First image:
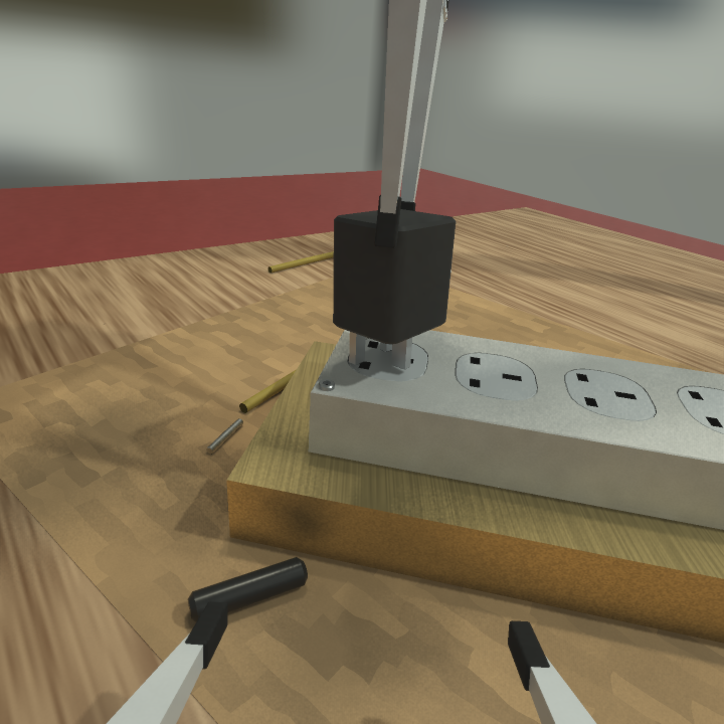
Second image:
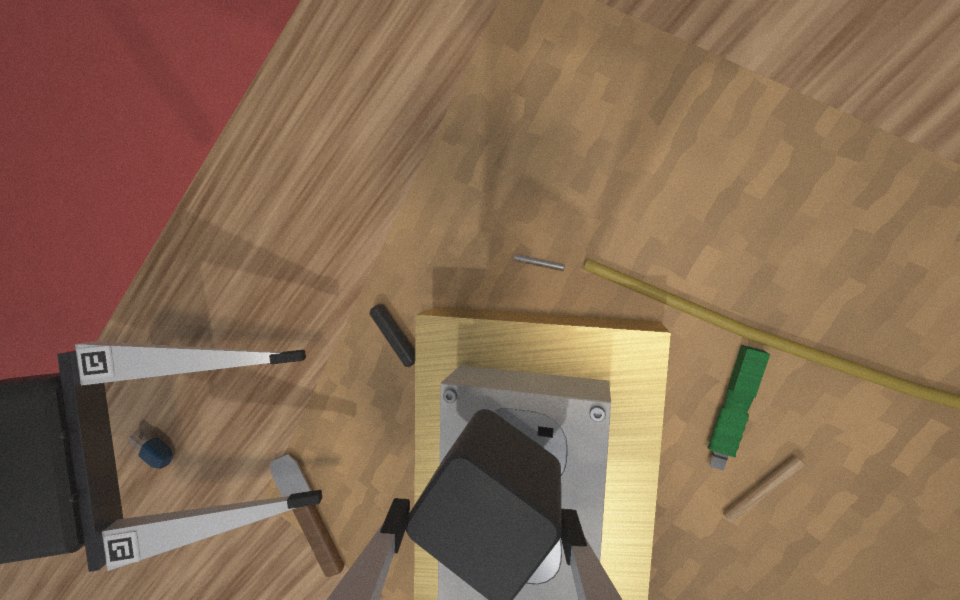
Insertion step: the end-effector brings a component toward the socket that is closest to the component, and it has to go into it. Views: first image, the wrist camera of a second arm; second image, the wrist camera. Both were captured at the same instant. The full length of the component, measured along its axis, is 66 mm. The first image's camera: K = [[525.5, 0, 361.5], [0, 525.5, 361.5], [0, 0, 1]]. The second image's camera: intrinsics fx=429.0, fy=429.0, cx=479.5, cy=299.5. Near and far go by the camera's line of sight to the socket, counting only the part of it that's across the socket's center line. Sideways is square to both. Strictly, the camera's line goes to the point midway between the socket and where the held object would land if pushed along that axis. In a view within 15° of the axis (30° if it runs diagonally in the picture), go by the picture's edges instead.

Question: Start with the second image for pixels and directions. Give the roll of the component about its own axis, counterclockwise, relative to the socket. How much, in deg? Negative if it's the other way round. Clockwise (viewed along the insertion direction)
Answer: -31
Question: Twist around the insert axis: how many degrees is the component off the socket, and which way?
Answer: 31°, clockwise
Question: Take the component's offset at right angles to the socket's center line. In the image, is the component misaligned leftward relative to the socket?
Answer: Yes
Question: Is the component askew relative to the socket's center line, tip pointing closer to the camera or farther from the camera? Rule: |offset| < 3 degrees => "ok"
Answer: Farther
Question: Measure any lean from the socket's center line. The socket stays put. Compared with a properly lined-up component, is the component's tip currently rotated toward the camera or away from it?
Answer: The tip is rotated 5° away from the camera.
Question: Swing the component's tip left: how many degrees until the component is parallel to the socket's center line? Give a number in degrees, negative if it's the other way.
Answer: -3
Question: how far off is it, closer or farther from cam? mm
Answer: farther, 2.8 mm
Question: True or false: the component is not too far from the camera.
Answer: False
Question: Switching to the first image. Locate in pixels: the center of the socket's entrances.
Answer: (388, 357)
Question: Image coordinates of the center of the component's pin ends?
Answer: (387, 361)
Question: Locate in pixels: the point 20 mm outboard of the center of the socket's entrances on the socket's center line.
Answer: (393, 319)
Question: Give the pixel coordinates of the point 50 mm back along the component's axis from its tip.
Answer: (393, 254)
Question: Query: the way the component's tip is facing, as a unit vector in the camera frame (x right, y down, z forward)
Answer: [-0.03, 0.91, 0.40]
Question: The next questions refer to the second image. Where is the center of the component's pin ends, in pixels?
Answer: (505, 448)
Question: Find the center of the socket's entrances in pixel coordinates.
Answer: (521, 448)
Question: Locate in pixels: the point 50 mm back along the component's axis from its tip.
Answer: (487, 505)
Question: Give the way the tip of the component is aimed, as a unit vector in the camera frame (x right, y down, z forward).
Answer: [0.18, -0.06, 0.98]
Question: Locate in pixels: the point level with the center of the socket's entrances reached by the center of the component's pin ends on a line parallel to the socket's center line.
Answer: (505, 446)
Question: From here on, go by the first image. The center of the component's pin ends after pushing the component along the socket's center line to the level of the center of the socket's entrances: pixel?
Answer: (387, 364)
